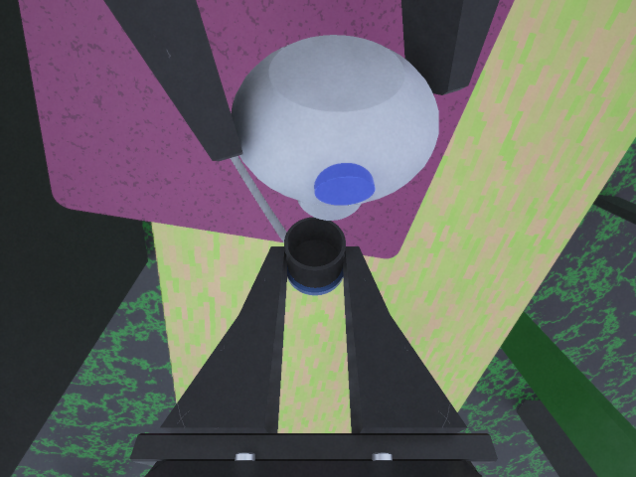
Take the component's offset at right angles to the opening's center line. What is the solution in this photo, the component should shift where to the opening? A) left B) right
A
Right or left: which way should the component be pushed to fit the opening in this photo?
It should be pushed to the left.
